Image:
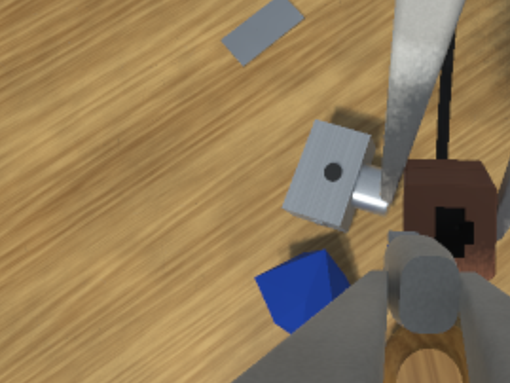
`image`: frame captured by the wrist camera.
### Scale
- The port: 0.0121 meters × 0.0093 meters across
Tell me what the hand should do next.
Tilt the gripped Ethernet connector's back end 10.5° left and 8.7° to the far side, pivoting on its leading end. Roll it 3.7° counterclockwise, as seen from its back end. Move the gripped Ethernet connector 12 mm right and 2 mm to the near side. Then slide it straight in.
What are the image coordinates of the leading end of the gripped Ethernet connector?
(400, 257)
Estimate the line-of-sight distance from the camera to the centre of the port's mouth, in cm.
15.4 cm
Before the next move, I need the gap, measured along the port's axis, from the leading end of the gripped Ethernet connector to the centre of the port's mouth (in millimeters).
6 mm
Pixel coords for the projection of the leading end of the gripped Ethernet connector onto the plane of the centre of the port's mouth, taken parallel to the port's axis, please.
(400, 247)
